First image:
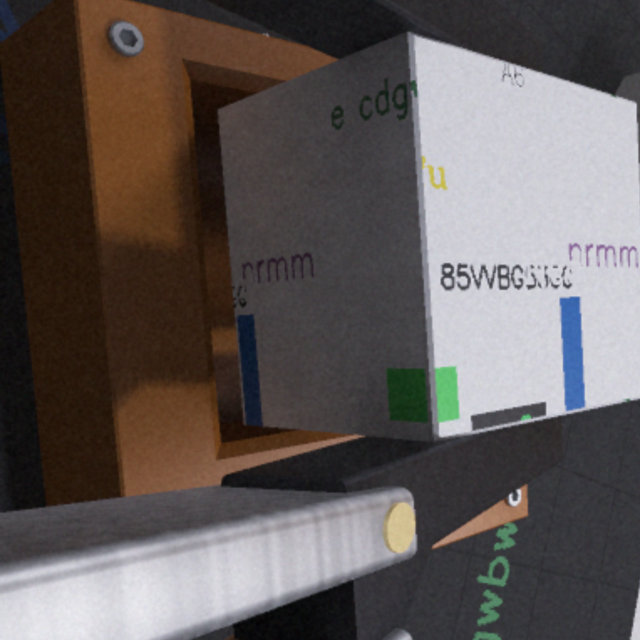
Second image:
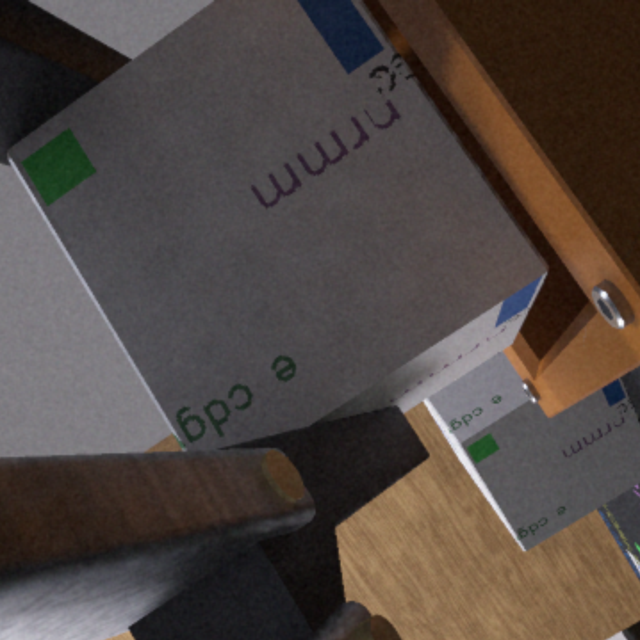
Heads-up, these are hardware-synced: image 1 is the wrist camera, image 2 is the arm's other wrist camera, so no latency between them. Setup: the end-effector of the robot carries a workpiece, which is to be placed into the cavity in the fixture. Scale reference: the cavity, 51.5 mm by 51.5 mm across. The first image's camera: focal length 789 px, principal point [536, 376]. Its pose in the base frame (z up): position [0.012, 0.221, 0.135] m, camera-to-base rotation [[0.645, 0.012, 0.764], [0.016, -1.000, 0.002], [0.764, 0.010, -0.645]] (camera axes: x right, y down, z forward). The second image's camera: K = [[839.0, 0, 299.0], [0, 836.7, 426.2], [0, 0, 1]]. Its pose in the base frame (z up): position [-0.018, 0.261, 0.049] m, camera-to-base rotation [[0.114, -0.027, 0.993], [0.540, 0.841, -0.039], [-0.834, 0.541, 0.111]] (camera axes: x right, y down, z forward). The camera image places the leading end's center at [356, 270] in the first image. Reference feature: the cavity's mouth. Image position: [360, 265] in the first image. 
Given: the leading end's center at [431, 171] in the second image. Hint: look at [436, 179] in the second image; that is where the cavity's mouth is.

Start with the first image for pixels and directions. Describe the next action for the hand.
It's lined up and straight, so push it straight in.
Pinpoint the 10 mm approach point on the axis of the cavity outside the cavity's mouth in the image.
[400, 260]
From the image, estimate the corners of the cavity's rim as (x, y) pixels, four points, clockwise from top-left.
[196, 76], [462, 129], [478, 401], [227, 444]
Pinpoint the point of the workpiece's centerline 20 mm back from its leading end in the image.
[439, 260]
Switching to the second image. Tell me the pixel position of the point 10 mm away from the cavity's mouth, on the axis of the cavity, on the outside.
[371, 222]
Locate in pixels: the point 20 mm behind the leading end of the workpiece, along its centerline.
[301, 258]
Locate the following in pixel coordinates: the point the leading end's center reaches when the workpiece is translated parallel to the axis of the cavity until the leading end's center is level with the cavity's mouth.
[432, 170]
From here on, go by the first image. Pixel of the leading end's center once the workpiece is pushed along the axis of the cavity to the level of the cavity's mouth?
[356, 271]
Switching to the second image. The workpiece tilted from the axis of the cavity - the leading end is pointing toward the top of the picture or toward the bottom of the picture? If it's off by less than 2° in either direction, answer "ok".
ok
